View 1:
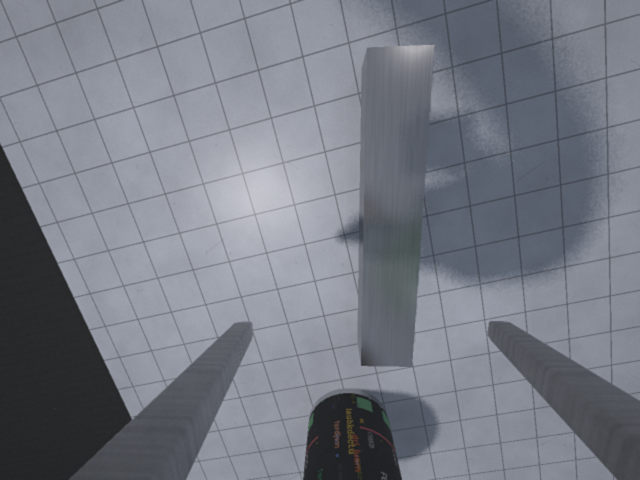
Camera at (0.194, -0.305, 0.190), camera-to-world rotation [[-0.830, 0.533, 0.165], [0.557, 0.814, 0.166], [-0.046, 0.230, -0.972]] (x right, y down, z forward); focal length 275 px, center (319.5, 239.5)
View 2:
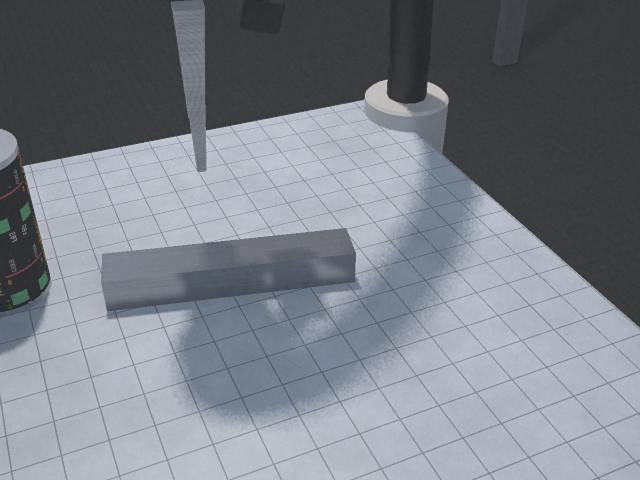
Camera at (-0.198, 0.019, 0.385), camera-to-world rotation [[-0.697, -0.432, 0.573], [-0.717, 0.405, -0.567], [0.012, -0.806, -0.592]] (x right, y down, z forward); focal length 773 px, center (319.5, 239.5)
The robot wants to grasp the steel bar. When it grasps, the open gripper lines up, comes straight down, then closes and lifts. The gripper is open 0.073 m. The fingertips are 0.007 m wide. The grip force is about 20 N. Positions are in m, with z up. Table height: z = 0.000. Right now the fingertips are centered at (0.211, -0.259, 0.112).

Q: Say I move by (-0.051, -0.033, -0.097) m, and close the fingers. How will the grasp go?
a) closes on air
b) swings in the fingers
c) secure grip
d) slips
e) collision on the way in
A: b

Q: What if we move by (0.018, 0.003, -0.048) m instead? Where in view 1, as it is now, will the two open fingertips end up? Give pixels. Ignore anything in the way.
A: (255, 298) and (401, 297)

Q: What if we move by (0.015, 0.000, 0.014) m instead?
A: (195, 383) and (465, 385)

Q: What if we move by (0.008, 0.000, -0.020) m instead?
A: (252, 310) and (440, 309)

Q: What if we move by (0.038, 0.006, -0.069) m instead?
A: (240, 304) and (365, 303)

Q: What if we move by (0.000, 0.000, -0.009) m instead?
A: (260, 315) and (473, 314)

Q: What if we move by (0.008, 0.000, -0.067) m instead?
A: (275, 271) and (407, 269)

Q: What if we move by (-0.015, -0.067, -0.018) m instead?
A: (184, 126) and (407, 117)

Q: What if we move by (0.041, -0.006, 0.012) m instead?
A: (121, 400) and (367, 403)
